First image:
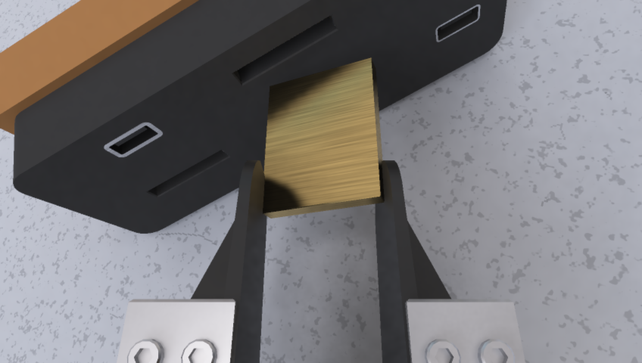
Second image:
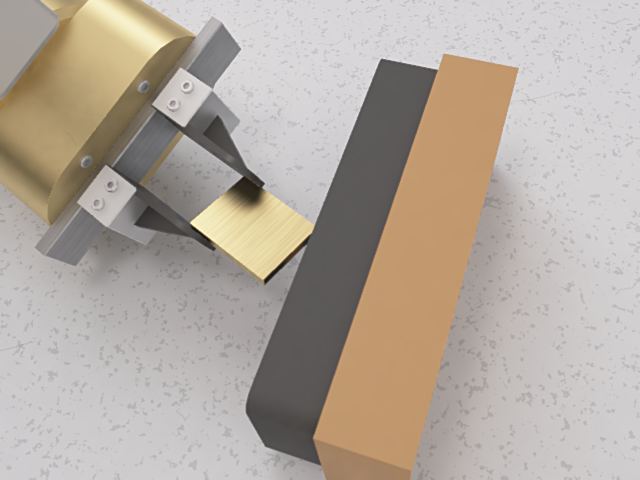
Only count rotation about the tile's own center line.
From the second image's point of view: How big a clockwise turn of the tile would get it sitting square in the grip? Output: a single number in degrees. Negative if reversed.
-23
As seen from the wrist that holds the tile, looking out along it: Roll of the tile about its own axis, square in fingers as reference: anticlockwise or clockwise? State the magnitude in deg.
23° anticlockwise
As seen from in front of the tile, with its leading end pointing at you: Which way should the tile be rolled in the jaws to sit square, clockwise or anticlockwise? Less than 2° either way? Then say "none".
anticlockwise
